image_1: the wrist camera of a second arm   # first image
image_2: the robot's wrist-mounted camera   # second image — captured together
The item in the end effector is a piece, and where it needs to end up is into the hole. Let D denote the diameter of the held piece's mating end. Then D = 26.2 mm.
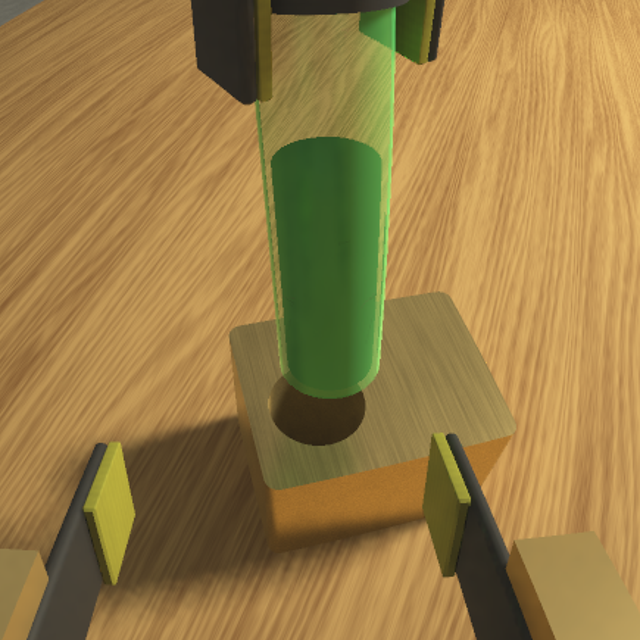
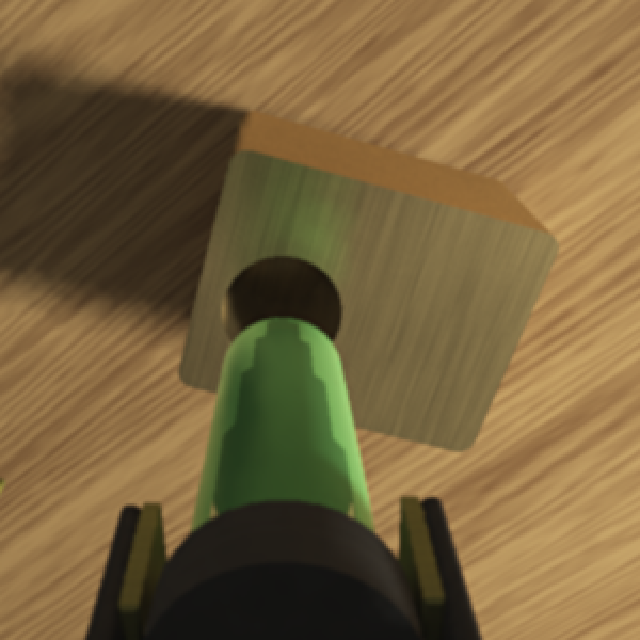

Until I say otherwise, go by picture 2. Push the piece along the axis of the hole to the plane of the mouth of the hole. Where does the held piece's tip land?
[281, 330]
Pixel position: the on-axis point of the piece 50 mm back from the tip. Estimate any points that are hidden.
[282, 468]
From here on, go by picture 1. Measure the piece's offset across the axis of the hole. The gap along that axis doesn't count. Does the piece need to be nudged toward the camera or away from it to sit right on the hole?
Away from it
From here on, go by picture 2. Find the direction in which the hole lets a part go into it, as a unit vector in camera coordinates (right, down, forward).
[0.01, -0.47, 0.88]
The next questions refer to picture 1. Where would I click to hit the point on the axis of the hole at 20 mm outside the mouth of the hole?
[320, 363]
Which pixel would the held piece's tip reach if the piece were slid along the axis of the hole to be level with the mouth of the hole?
[324, 414]
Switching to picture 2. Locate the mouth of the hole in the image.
[282, 314]
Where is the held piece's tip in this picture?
[281, 374]
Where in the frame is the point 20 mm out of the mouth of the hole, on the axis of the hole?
[282, 347]
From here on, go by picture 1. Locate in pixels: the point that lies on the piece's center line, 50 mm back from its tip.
[327, 198]
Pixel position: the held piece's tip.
[329, 363]
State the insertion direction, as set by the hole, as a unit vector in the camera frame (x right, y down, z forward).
[0.02, 0.58, 0.81]
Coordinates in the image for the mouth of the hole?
[317, 403]
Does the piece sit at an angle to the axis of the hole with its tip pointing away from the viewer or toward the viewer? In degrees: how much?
toward, 6°
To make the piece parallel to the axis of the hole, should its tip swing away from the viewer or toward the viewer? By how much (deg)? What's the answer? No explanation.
away, 6°
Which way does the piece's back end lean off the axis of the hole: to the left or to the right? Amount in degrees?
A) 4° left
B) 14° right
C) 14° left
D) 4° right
A
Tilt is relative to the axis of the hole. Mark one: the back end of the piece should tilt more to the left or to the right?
right
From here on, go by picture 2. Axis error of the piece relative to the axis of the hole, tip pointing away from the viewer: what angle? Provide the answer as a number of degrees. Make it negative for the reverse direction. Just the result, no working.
7
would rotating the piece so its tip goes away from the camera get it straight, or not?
no
